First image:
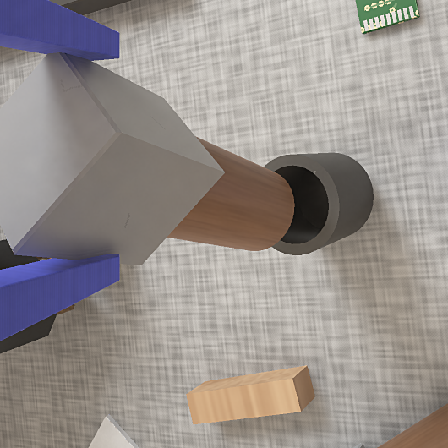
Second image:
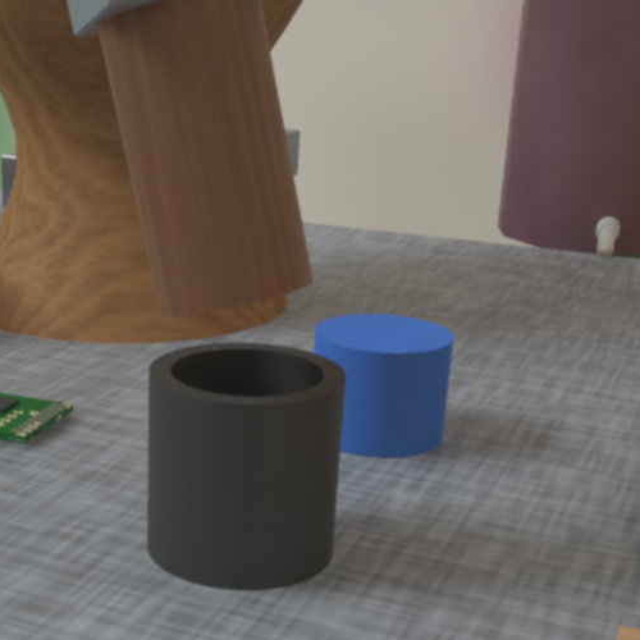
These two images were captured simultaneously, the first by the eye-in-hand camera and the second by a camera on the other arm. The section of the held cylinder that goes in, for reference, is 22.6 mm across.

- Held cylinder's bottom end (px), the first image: (257, 209)
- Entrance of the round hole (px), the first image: (292, 204)
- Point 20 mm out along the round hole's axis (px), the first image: (256, 213)
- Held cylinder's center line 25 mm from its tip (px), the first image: (201, 192)
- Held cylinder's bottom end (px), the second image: (236, 296)
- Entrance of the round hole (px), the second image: (246, 371)
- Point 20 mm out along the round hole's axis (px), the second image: (252, 240)
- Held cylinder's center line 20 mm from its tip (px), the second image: (208, 158)
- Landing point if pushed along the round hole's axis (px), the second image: (233, 378)
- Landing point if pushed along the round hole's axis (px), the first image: (280, 204)

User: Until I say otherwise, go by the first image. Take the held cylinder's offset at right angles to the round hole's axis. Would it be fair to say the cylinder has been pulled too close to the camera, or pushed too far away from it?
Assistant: pushed

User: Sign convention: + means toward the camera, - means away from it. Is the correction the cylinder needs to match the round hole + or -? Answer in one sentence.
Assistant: The correction is +.

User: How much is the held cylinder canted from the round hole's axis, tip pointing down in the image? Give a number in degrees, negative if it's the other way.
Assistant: 15

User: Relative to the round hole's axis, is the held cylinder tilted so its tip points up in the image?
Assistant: No

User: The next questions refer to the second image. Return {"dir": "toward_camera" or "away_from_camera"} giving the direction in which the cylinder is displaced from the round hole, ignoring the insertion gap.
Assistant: {"dir": "toward_camera"}

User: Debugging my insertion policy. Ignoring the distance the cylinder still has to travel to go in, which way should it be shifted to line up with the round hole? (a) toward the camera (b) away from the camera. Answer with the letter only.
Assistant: b

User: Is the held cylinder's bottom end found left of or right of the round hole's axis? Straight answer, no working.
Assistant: Left
